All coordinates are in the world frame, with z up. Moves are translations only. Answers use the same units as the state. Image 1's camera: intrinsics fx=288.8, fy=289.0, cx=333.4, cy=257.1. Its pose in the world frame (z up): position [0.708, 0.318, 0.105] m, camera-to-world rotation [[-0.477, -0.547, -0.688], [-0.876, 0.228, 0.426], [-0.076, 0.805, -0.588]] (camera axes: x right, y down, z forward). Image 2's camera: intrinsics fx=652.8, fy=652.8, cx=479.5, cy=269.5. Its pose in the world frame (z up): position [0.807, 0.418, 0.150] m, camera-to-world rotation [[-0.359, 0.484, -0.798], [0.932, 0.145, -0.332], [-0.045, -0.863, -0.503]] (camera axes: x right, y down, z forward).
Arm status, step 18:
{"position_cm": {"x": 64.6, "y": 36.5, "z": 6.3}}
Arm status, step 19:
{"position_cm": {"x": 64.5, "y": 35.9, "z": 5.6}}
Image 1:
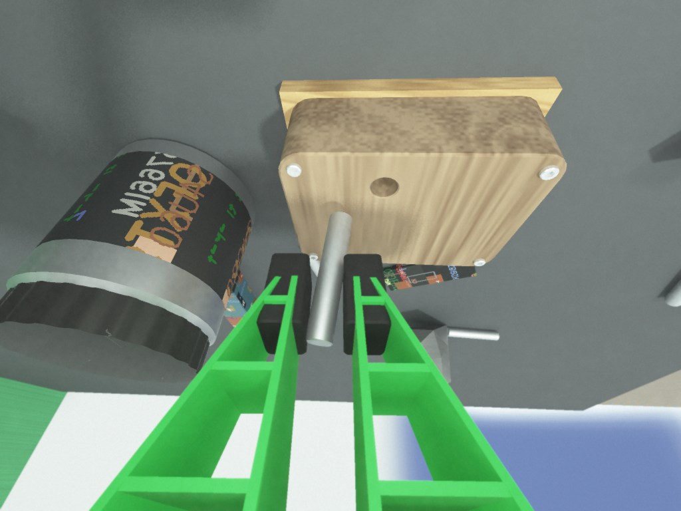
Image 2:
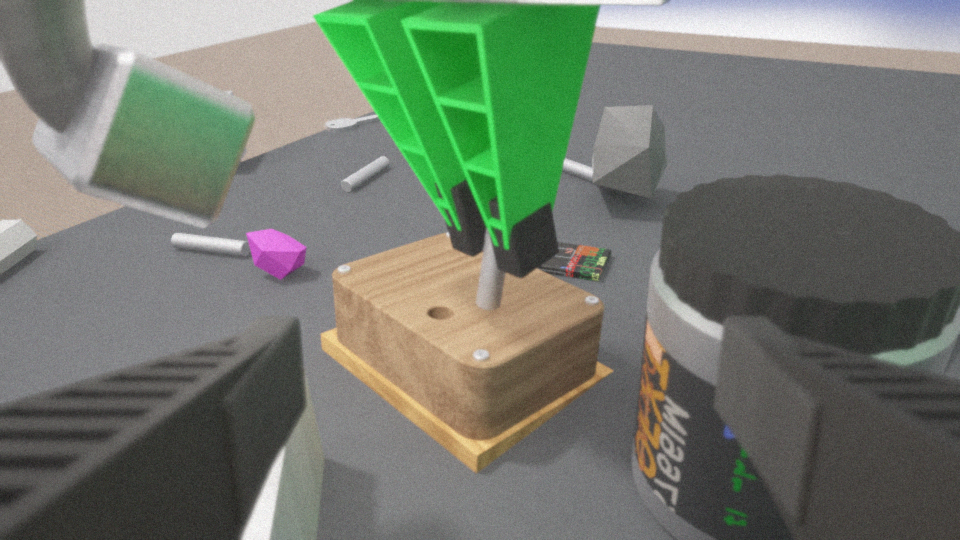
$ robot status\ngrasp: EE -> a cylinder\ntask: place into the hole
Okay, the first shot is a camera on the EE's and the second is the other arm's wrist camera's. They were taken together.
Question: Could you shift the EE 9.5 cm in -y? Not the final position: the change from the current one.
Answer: {"x": 0.0, "y": -9.5, "z": 0.0}
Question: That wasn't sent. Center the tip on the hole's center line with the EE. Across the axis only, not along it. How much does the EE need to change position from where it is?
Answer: {"x": 0.1, "y": -1.6, "z": 0.1}
